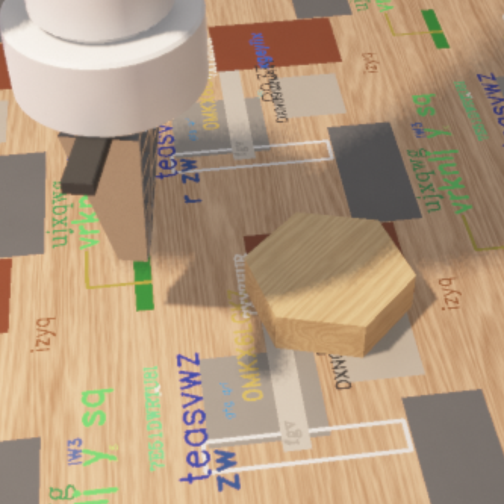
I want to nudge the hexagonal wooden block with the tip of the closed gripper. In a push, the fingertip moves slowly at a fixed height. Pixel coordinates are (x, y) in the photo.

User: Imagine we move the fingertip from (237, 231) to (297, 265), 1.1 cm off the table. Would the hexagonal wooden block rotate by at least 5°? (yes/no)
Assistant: no
